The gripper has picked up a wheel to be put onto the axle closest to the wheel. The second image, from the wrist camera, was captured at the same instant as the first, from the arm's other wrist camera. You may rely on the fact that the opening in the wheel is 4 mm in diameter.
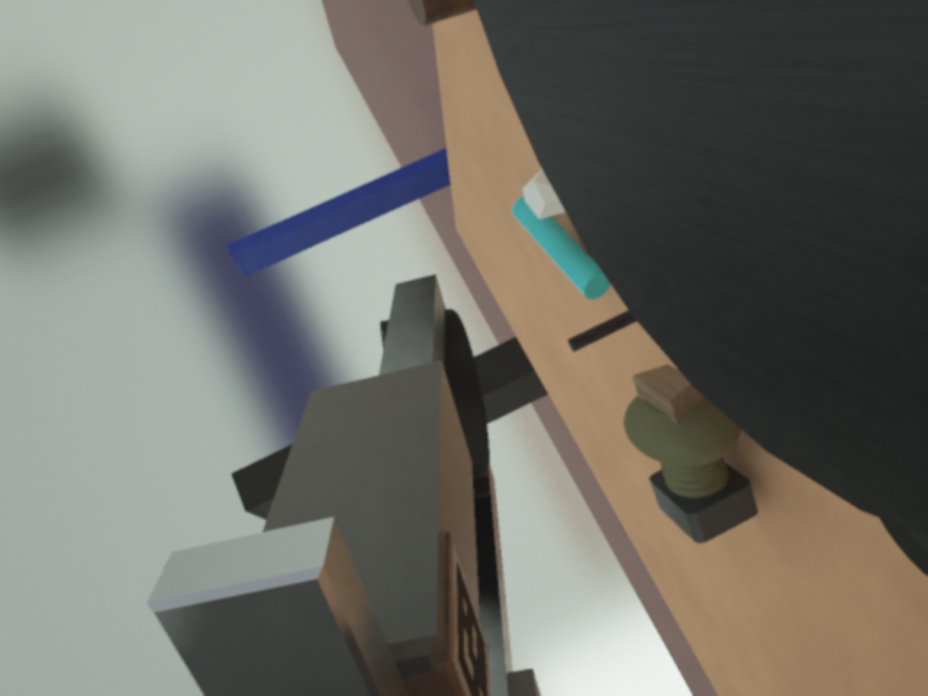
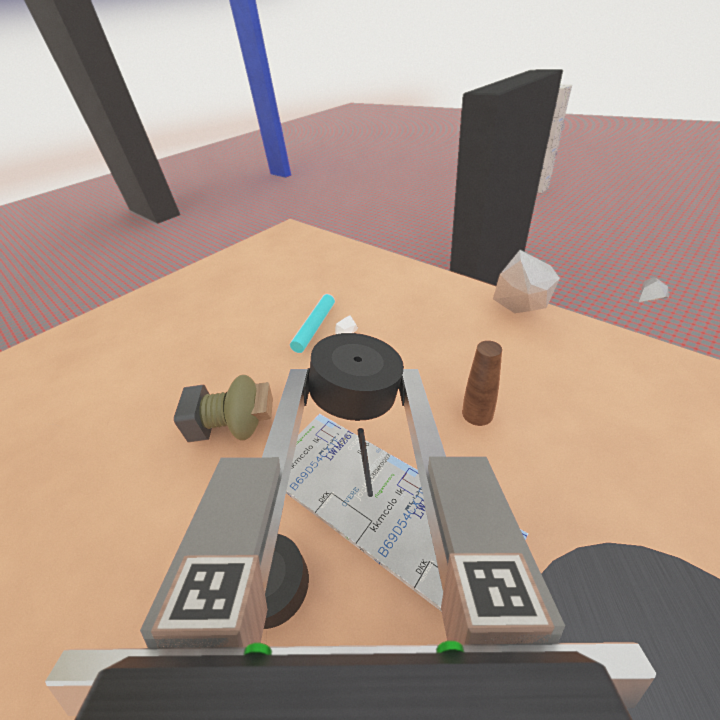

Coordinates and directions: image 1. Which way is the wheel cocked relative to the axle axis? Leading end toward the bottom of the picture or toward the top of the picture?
Down
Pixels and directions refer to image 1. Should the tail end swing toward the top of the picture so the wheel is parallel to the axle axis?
No
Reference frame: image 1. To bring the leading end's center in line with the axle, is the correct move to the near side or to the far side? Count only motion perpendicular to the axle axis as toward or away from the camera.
Near side
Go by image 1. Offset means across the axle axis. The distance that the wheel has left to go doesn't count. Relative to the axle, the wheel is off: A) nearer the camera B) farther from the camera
B
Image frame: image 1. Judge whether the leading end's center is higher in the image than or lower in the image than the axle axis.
Higher
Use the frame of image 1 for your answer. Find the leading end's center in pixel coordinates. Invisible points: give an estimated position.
(469, 391)
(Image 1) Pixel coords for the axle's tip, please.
(571, 345)
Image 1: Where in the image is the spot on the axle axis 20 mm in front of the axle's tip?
(500, 380)
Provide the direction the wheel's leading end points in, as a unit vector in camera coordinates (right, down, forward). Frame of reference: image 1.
[0.97, -0.19, 0.13]
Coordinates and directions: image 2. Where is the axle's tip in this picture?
(360, 430)
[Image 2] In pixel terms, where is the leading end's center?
(352, 389)
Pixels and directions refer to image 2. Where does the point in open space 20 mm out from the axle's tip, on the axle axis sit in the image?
(356, 405)
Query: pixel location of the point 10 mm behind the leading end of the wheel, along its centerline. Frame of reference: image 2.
(355, 373)
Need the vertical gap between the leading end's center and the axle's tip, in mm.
28
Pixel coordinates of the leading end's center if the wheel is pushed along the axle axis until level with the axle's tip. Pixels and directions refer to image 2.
(357, 424)
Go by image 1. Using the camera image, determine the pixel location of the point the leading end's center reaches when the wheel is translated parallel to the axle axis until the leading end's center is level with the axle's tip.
(566, 344)
